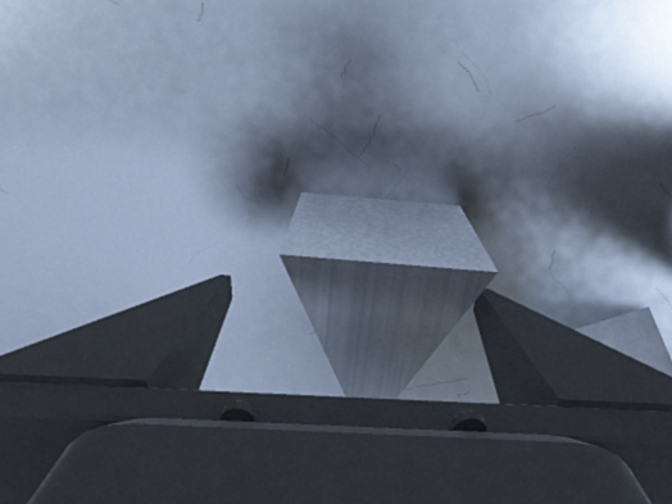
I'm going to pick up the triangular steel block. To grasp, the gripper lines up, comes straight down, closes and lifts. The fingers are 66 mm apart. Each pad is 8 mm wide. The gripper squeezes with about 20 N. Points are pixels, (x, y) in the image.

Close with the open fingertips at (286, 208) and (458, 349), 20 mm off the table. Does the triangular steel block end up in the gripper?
Yes.
